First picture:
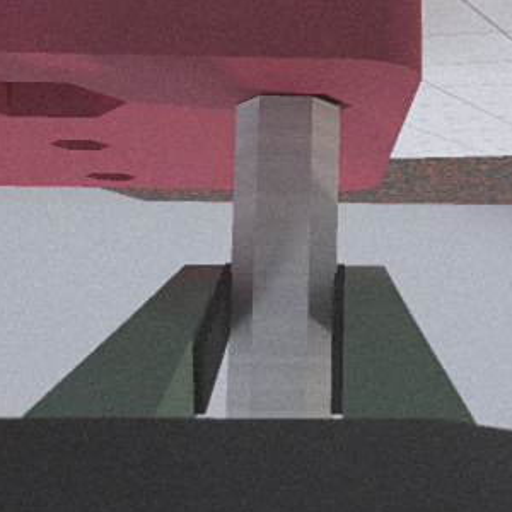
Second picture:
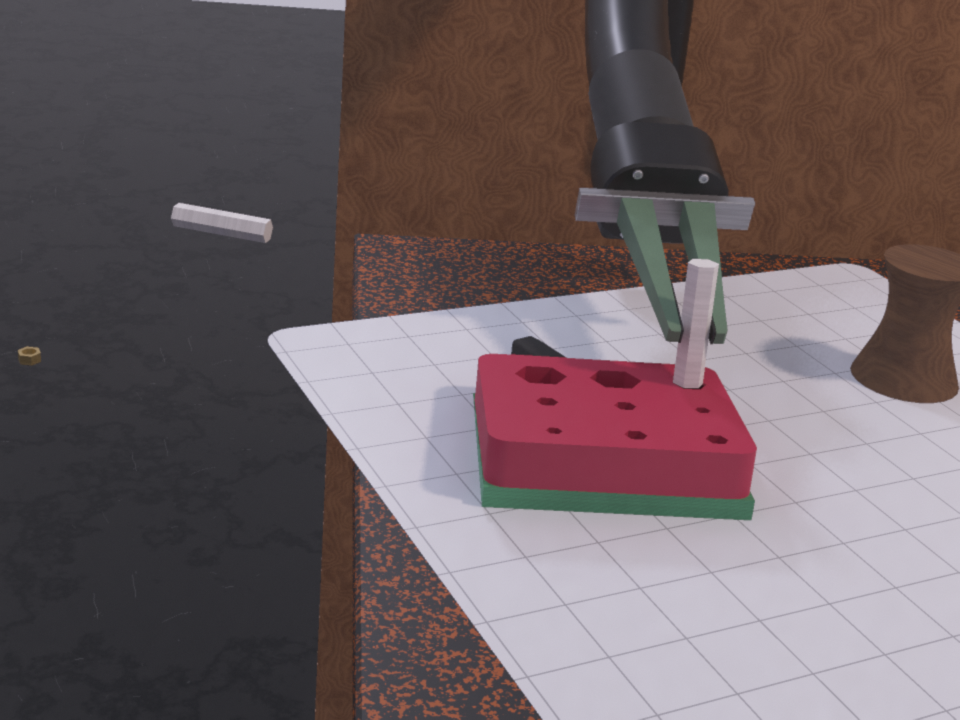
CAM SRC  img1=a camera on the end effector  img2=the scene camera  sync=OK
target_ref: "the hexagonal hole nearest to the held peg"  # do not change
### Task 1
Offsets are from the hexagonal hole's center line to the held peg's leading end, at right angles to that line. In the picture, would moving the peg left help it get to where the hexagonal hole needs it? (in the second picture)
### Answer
No
